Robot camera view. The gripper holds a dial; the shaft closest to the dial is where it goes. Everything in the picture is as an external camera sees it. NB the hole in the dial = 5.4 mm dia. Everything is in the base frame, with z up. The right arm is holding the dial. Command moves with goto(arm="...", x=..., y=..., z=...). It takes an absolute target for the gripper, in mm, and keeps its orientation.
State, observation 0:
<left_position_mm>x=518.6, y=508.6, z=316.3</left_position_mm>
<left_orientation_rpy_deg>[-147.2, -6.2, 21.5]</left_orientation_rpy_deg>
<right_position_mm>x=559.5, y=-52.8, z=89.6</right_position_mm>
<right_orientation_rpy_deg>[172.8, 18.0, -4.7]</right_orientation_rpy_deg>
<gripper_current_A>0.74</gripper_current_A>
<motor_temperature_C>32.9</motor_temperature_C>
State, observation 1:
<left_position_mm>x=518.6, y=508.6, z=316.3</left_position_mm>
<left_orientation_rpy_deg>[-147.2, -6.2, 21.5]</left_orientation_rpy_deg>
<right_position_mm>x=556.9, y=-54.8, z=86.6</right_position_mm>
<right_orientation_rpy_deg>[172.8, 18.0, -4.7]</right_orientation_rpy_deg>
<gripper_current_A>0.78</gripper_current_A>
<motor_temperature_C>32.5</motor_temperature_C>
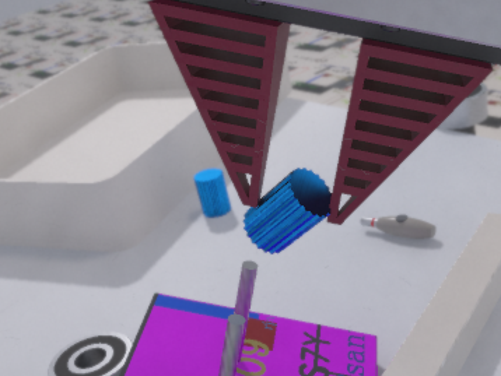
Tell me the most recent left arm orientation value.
[-147.2, -6.2, 21.5]
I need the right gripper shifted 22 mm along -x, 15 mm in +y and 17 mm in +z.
goto(arm="right", x=534.9, y=-39.8, z=103.6)
